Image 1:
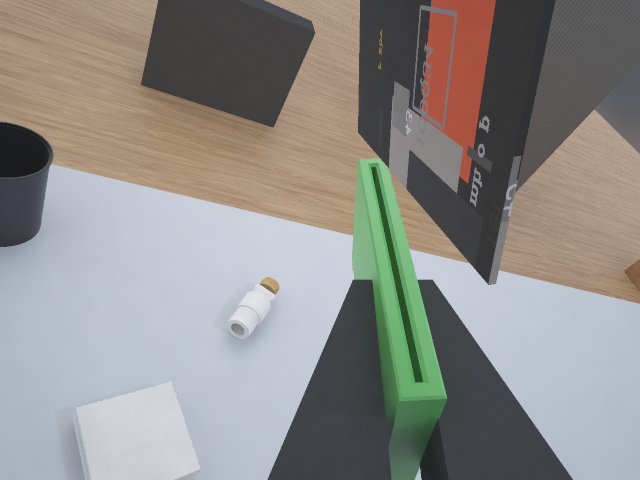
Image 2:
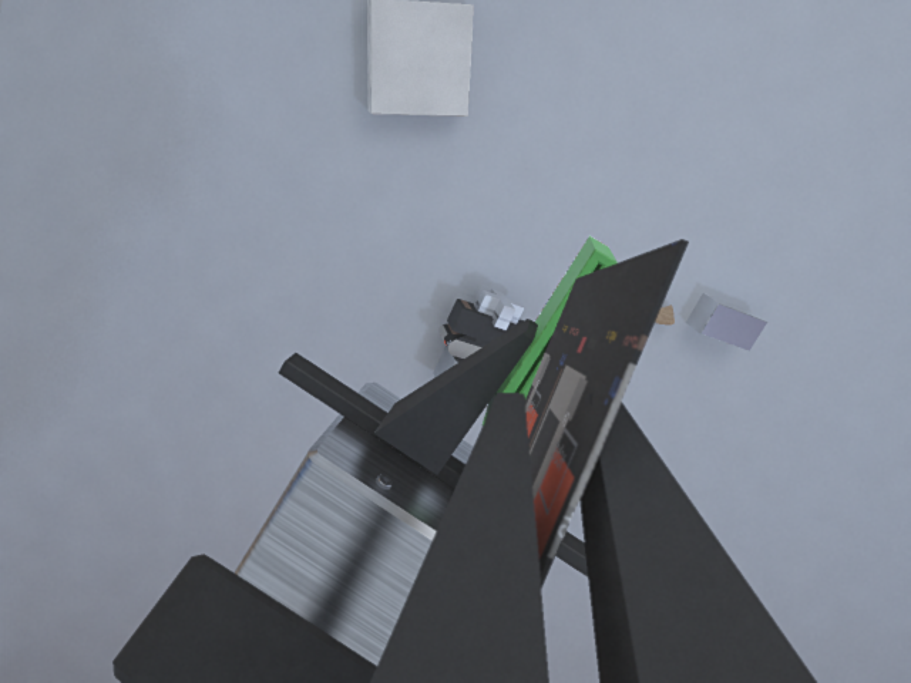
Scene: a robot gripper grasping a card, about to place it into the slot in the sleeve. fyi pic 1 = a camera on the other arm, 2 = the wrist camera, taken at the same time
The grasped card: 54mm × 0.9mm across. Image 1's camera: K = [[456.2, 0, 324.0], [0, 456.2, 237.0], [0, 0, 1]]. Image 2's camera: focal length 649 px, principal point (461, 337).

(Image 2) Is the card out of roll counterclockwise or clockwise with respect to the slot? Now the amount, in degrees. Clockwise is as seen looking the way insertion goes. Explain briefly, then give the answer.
Across its tip, its midline runs from (497, 470) to (575, 284)
Matched to the slot, that would run from (483, 463) to (589, 291)
So it's rolled about 9° counterclockwise
=> 9° counterclockwise
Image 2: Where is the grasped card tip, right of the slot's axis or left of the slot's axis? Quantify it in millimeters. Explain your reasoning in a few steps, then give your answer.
Tip at (536, 378), slot at (546, 348)
Gap along the axis ≈ 18.2 mm
Pushed straight in, it lands at (538, 358)
Its miss has a component of 6.6 px left
Scale that way ≈ 3.61 px/mm
Offset = 6.6 / 3.61 = 1.8 mm
=> 1.8 mm left
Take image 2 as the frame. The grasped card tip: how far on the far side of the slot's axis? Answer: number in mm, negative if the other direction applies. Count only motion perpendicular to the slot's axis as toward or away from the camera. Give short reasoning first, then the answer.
Image 2: tip at (536, 378), slot at (546, 348)
Image 1: tip at (405, 185), slot at (391, 248)
Let g be the gap along the axis, d the offset away from image 2's camera, and s the offset to the right in image 2
s ≈ -1.8 mm
In image 2 it looks 7.8 mm out along the axis: 0.26 g + 0.96 d + 0.02 s = 7.8
In image 1 it looks 10.2 mm out along the axis: 0.7 g - 0.54 d + 0.46 s = 10.2
Solving: g = 18.2 mm, d = 3.2 mm
=> 3.2
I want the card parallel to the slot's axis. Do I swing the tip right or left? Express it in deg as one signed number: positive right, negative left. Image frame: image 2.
6
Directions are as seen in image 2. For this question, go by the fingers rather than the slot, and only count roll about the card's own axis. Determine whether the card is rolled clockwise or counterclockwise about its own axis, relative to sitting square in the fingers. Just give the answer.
clockwise
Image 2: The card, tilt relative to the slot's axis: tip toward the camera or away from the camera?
away
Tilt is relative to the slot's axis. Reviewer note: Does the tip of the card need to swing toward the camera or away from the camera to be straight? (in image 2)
The tip needs to swing 13° toward the camera.
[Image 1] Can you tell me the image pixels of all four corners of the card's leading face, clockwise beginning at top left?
(359, 135), (363, 135), (489, 277), (481, 278)
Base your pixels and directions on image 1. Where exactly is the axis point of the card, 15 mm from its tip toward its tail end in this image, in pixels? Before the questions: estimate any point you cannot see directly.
(412, 87)
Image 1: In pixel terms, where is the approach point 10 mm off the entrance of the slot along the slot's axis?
(397, 209)
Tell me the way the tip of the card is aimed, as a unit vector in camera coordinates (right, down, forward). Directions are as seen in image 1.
[0.02, 0.86, 0.51]
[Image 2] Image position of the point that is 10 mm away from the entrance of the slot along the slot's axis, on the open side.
(545, 358)
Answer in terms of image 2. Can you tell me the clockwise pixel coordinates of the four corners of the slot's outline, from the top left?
(596, 267), (600, 269), (500, 422), (496, 420)
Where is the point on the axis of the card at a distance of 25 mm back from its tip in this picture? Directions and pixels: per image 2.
(546, 389)
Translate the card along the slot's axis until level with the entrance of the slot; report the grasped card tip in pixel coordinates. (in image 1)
(393, 262)
